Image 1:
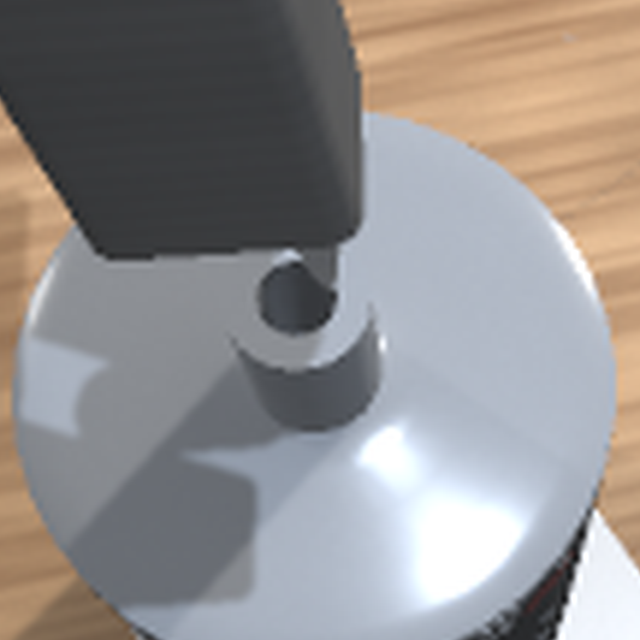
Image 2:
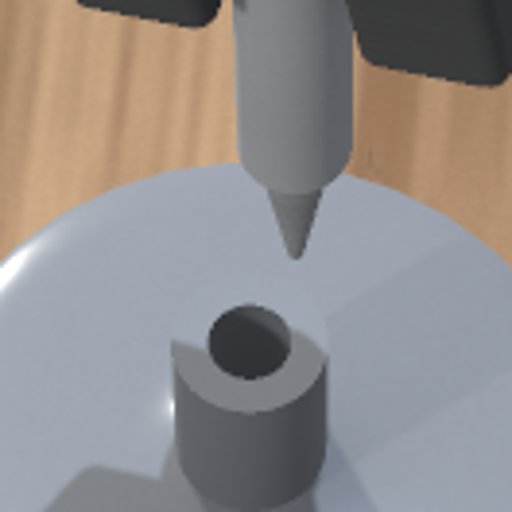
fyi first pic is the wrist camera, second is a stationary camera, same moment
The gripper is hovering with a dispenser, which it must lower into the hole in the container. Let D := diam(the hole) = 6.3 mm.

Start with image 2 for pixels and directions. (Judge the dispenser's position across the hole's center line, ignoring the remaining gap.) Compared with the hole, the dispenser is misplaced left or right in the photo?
Right
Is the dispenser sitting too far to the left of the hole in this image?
No
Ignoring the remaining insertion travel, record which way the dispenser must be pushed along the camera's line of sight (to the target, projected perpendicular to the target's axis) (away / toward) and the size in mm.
Toward, 2.3 mm
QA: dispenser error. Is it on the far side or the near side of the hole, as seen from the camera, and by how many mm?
Far side, 2.3 mm
